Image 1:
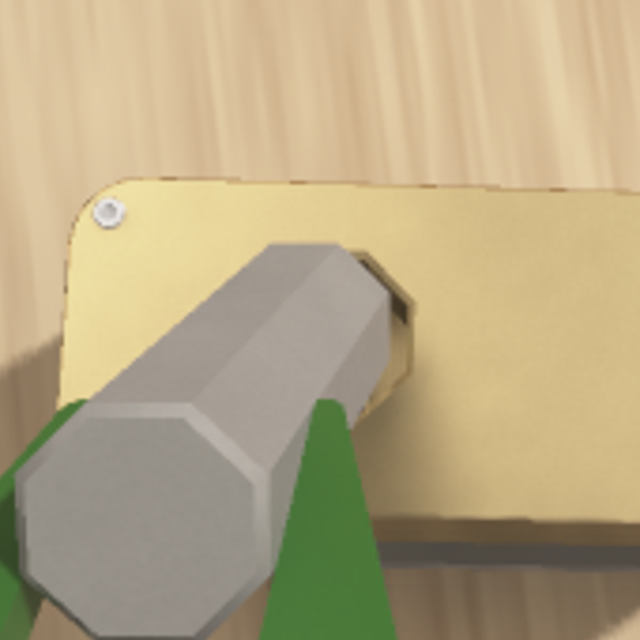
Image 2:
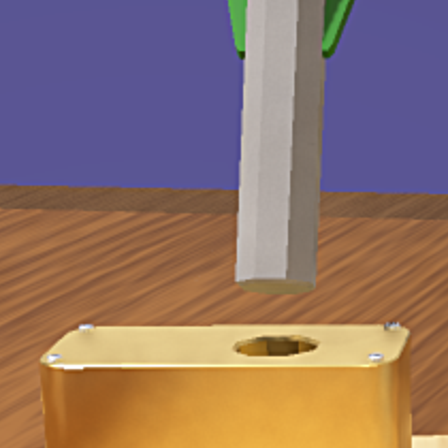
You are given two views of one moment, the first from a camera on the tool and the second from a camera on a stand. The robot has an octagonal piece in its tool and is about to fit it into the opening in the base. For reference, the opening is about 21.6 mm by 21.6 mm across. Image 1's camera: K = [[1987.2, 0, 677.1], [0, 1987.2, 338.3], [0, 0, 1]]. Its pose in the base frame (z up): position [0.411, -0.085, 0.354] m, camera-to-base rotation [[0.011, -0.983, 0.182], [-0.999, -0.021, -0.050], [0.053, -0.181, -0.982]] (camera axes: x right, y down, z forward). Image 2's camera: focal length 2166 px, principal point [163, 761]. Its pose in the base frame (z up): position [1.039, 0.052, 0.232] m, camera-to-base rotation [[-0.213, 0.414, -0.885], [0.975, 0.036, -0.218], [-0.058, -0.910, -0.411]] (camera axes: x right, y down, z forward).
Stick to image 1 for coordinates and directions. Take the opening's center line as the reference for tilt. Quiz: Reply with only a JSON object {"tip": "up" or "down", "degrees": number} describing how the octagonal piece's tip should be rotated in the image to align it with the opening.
{"tip": "down", "degrees": 22}

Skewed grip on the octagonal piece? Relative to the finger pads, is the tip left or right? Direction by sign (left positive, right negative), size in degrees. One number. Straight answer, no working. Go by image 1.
0

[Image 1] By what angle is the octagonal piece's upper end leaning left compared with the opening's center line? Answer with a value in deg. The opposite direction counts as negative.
1
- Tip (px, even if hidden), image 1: [308, 323]
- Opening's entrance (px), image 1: [325, 335]
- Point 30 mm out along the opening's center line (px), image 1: [295, 289]
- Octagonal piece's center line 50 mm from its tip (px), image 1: [233, 414]
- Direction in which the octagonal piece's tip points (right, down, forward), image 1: [-0.03, -0.19, 0.98]
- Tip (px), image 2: [275, 288]
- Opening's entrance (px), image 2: [275, 345]
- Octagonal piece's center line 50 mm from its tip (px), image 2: [283, 101]
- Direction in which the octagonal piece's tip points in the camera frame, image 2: [-0.04, 1.00, 0.06]
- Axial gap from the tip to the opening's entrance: 15 mm
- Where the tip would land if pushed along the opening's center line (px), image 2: [277, 344]
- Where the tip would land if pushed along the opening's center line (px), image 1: [323, 344]

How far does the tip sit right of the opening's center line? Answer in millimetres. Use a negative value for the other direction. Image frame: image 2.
1
